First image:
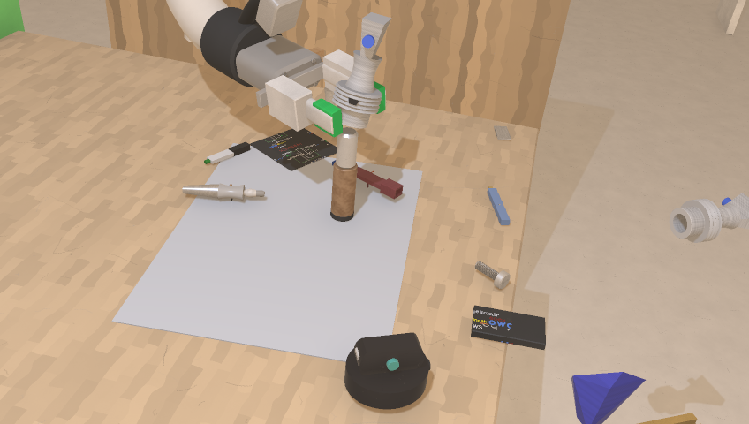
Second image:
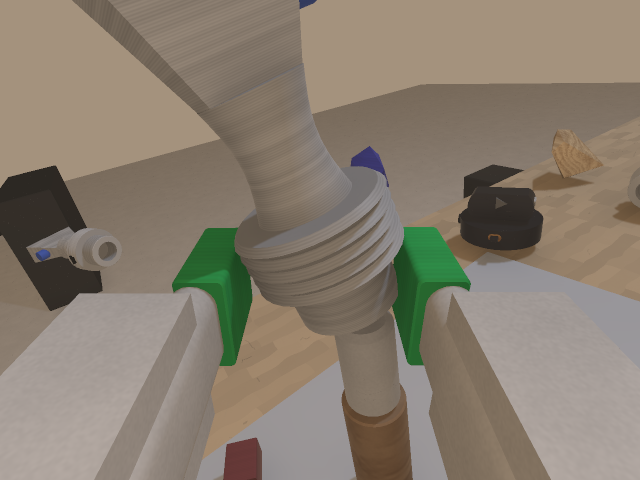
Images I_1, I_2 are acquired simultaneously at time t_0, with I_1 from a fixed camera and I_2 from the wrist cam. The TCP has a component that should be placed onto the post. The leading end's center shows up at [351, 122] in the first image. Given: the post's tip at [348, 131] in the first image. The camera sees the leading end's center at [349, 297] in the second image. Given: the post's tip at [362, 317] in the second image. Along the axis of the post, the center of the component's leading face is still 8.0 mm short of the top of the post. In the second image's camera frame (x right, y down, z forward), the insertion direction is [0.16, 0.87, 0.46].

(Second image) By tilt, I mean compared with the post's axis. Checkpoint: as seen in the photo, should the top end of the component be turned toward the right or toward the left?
right

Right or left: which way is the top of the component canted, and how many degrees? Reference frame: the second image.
Left, 14 degrees

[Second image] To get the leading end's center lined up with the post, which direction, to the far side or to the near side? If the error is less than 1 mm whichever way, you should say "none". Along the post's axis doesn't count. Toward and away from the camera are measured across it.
none

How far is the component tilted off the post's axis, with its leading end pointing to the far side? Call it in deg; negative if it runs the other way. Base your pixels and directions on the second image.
0

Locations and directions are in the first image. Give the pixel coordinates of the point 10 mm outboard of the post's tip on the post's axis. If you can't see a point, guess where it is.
[348, 120]

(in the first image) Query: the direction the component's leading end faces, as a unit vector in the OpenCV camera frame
[-0.25, 0.88, 0.40]

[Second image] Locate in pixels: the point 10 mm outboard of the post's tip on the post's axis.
[358, 290]

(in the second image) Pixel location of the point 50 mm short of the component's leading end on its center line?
[271, 133]

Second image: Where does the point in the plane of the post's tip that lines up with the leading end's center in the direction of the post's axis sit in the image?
[352, 318]

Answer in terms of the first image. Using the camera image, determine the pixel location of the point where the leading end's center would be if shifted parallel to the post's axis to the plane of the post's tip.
[350, 130]
